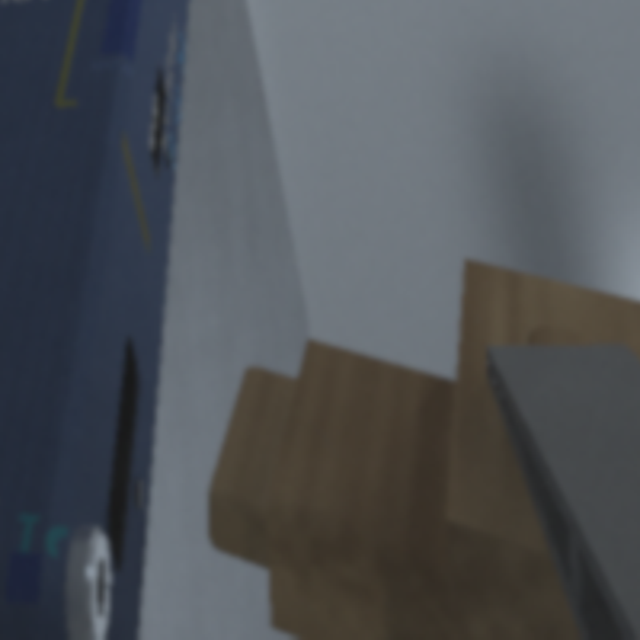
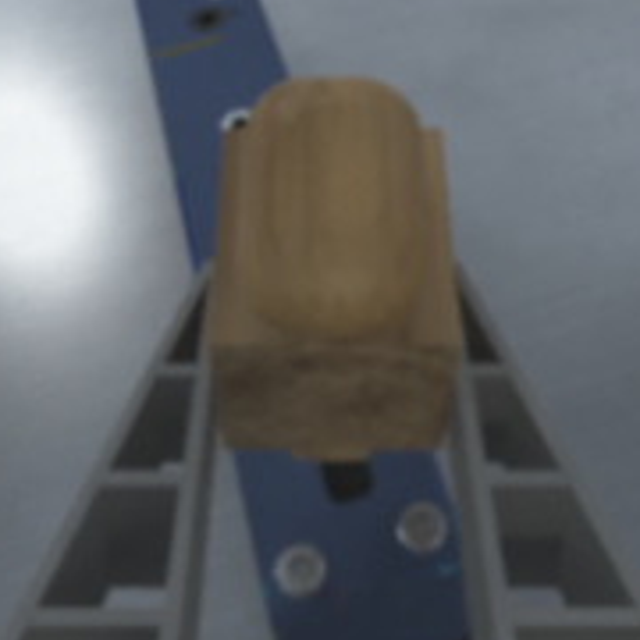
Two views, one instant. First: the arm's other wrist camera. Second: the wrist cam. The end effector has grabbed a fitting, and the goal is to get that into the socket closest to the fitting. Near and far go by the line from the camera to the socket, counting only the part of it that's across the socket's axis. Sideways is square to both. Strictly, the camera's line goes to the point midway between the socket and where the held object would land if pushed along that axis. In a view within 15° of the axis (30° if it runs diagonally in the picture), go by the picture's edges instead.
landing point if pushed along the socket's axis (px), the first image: (124, 446)
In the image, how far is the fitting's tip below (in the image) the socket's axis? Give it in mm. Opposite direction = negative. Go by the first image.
+0.1
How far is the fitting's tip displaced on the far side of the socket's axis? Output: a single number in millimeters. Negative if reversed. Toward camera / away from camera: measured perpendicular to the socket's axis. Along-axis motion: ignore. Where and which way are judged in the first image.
0.0
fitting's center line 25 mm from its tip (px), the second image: (331, 323)
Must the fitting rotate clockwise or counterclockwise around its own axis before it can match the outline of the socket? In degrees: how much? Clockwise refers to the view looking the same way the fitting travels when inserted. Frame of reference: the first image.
16 deg counterclockwise
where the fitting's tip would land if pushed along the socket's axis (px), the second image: (338, 447)
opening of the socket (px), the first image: (124, 445)
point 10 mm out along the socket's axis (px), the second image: (330, 405)
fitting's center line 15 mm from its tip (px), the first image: (399, 506)
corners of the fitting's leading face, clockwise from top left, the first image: (247, 361), (249, 410), (209, 550), (207, 492)
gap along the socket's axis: 9.9 mm
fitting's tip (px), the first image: (229, 449)
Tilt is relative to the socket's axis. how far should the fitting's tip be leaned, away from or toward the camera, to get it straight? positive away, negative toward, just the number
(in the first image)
-4°
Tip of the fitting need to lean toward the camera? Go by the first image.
Yes
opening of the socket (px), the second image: (338, 447)
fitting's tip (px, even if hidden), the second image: (330, 406)
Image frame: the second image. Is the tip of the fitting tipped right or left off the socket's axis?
left
